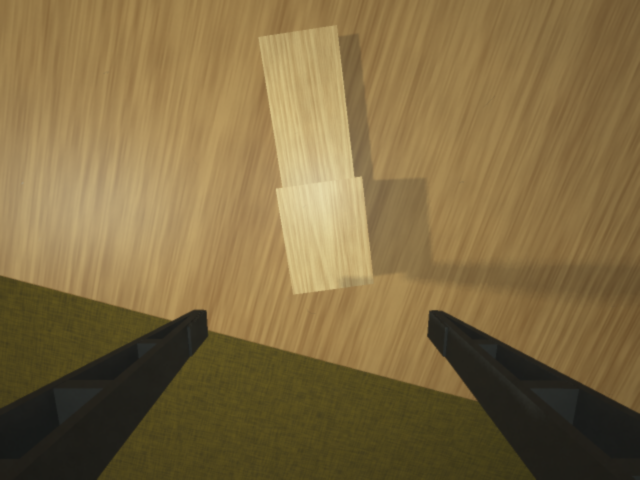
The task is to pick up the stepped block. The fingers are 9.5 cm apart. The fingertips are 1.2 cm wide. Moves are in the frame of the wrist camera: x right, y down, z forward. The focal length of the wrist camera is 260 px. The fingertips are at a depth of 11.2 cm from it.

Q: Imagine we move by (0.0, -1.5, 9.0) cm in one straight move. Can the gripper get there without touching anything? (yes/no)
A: yes
